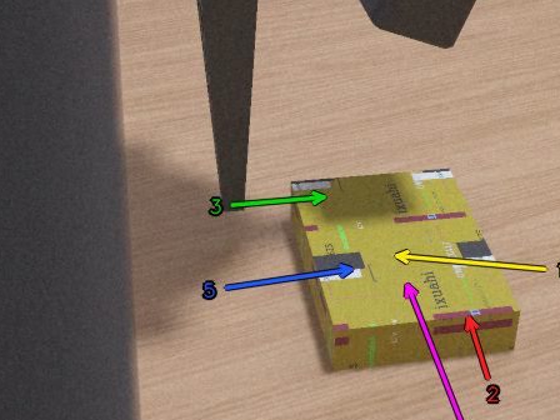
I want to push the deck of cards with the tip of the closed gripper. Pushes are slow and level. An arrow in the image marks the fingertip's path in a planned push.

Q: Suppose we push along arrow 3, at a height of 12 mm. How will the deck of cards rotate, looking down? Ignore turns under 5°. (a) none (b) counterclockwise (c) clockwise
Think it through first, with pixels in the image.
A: The push goes from (232, 205) to (323, 197).
In the image, it goes mostly right.
The center of mass is at (396, 261). Projected to the push's height, it's at (396, 256).
The push's line passes above the center of mass.
Pushing right, above the center of mass, turns it clockwise.
Answer: c
